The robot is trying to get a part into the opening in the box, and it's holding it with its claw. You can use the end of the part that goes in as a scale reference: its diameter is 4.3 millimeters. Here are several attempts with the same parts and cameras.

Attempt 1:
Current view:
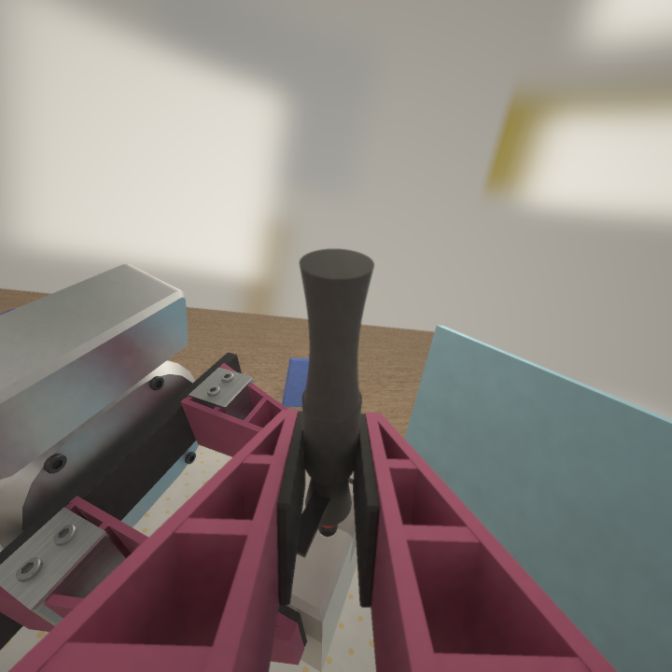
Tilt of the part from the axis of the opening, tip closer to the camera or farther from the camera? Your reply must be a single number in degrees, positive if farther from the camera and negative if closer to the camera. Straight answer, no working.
0
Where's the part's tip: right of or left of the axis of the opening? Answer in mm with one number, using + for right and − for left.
0.0
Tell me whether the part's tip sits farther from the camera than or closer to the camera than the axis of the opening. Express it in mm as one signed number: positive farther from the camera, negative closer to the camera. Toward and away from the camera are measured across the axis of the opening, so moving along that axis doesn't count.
0.0
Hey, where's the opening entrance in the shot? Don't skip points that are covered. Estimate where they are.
(327, 526)
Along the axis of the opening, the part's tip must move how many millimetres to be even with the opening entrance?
3.5 mm

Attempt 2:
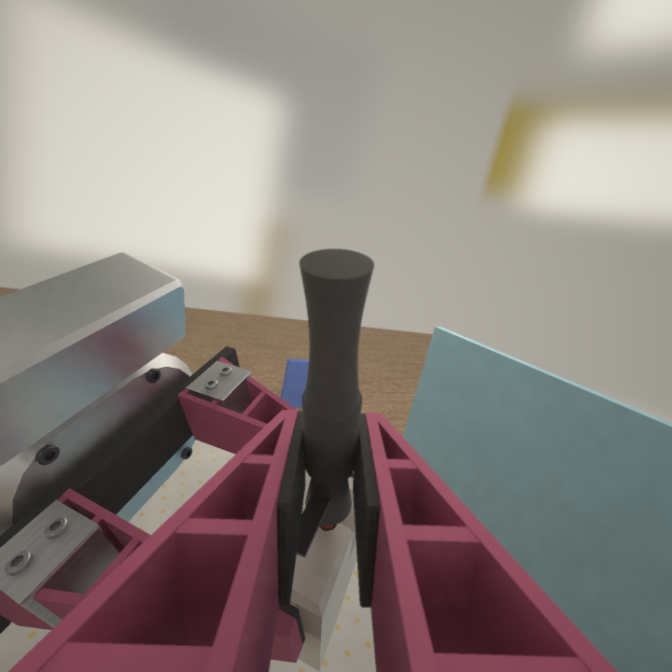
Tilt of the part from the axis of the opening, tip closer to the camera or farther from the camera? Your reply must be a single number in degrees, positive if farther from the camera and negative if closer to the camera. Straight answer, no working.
0
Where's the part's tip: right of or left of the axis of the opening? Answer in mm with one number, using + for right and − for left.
0.1
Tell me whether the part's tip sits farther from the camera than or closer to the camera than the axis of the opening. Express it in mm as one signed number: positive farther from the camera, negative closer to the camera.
0.1
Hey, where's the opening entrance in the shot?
(327, 520)
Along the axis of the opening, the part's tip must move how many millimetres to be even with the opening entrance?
0.2 mm

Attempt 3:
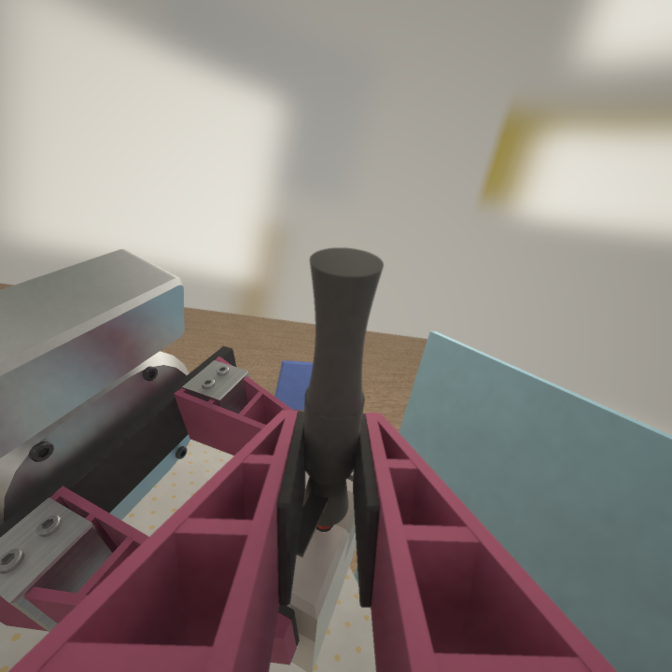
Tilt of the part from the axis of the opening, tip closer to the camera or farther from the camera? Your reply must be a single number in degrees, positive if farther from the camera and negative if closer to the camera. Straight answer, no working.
0
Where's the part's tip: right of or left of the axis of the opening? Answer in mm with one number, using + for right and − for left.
0.0
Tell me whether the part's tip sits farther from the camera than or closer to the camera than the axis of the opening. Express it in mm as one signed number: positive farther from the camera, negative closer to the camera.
0.0
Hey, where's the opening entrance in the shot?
(323, 521)
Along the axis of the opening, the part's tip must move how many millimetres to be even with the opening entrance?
0.4 mm

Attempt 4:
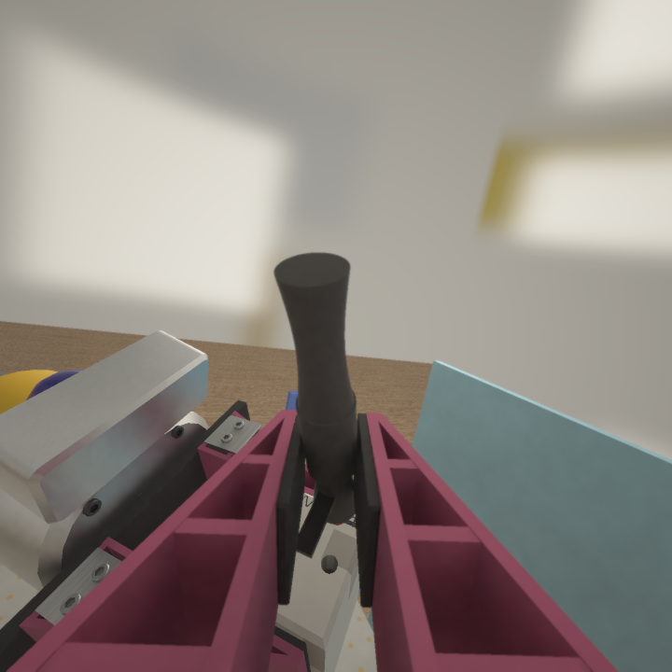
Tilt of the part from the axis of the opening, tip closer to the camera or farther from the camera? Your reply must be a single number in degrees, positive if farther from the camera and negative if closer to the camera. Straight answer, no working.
7
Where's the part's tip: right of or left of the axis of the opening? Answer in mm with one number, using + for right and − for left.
1.5
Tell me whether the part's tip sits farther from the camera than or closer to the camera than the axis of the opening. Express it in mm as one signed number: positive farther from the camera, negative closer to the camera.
-1.3
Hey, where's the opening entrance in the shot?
(329, 564)
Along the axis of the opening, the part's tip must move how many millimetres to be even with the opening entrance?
25.1 mm

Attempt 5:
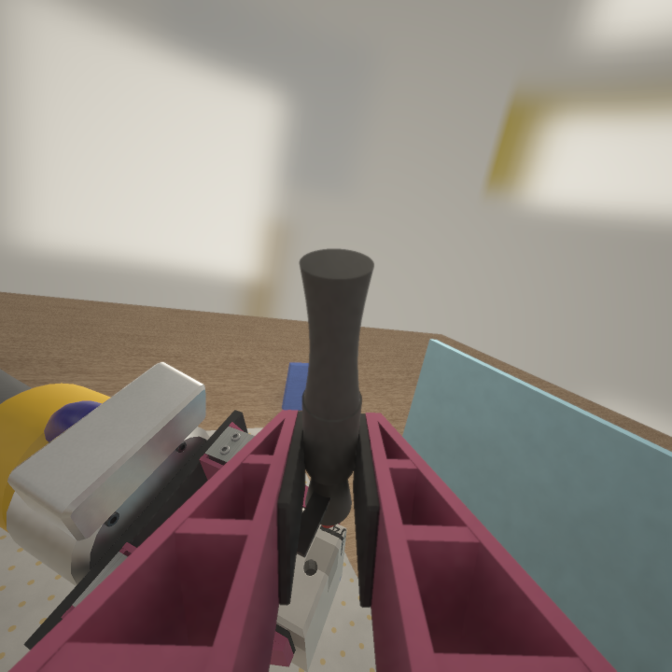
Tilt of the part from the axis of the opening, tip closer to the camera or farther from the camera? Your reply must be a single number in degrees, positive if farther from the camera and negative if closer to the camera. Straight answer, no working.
0
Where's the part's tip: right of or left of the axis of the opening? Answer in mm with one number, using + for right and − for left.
5.0
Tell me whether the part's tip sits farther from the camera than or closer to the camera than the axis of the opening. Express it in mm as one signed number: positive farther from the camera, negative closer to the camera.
-7.4
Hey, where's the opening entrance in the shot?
(310, 567)
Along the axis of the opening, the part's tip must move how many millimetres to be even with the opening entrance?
49.1 mm

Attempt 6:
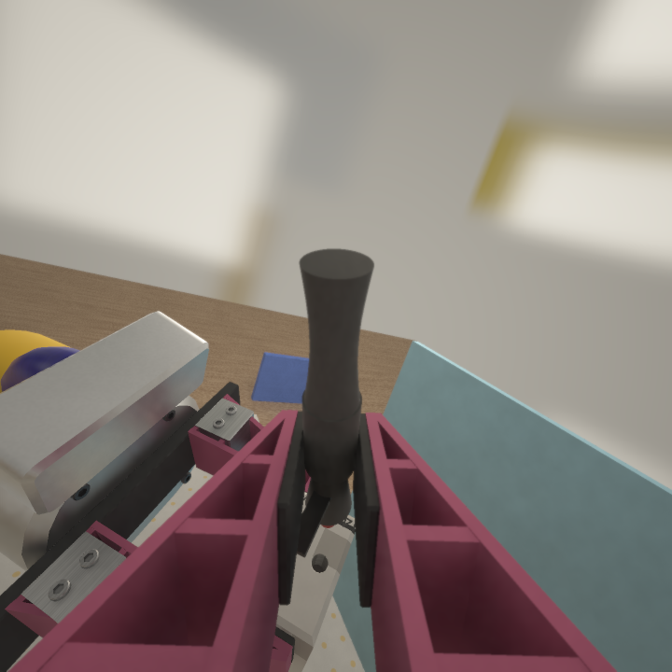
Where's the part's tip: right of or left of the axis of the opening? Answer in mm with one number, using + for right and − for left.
-1.5
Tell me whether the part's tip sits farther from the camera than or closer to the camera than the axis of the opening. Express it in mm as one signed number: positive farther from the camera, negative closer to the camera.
-1.6
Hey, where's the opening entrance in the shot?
(319, 563)
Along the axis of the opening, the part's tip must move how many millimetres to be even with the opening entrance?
29.2 mm

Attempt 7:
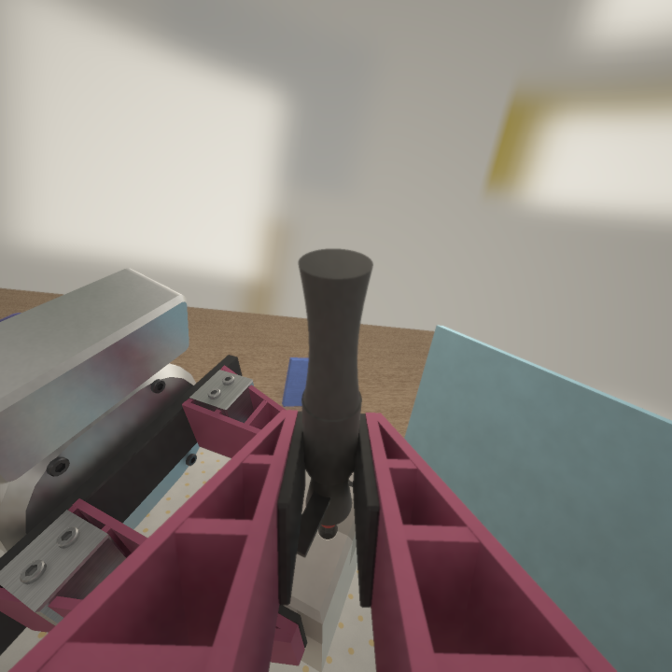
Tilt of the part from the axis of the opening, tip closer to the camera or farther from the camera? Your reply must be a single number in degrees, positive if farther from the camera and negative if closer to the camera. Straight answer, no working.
0
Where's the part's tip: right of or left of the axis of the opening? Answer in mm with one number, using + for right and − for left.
0.1
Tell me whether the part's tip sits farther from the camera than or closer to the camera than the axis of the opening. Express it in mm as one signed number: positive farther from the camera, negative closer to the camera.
-0.1
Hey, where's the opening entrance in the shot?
(327, 528)
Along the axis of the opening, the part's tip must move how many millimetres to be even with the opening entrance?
5.0 mm
